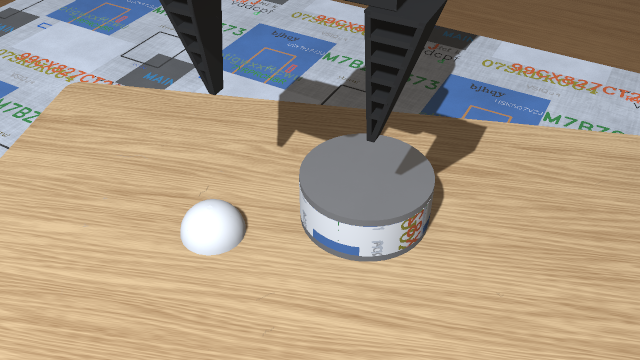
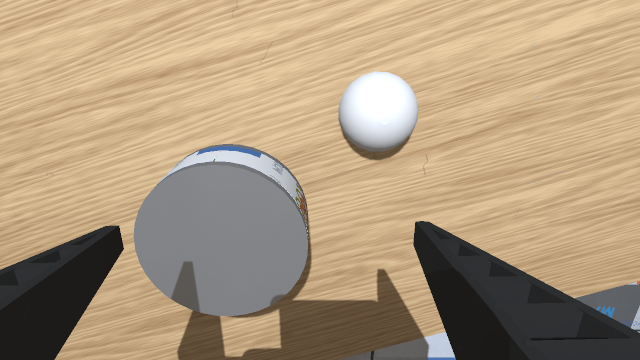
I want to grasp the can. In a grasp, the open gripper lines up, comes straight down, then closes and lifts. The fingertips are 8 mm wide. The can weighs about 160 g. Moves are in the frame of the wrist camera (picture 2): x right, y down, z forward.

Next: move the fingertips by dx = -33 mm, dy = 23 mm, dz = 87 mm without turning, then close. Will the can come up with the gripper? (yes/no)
yes
